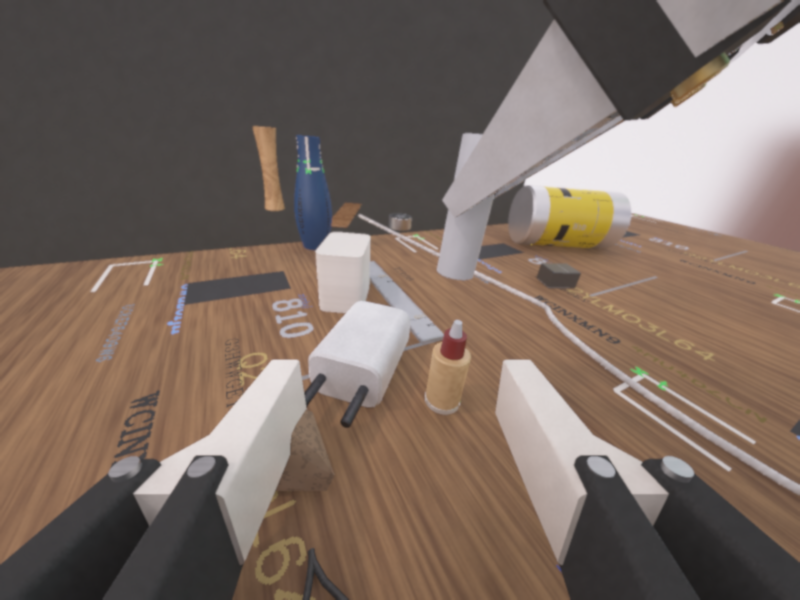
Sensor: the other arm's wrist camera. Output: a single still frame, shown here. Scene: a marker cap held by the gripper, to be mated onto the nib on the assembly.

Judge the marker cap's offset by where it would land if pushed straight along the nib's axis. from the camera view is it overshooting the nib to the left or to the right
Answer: to the left
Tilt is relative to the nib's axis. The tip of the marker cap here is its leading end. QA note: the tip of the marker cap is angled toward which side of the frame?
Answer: Left
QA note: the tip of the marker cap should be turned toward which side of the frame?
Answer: Right
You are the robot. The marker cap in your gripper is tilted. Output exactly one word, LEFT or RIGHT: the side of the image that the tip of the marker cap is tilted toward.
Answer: LEFT
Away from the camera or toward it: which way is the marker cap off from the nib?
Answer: away
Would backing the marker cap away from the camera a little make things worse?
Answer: Yes
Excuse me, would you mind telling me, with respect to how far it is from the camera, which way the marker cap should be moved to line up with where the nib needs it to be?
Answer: Nearer the camera
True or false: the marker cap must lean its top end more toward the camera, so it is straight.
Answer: True
